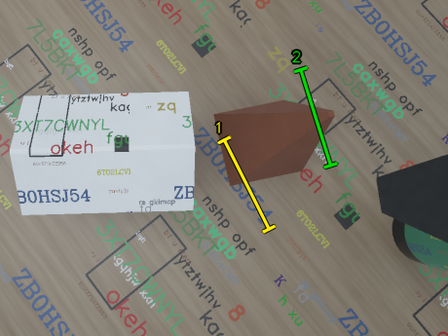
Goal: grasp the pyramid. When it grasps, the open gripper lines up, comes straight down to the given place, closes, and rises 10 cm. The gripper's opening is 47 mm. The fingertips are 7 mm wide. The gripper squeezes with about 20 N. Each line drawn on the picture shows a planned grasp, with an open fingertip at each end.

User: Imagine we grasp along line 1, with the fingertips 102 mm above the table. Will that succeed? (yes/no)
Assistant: no
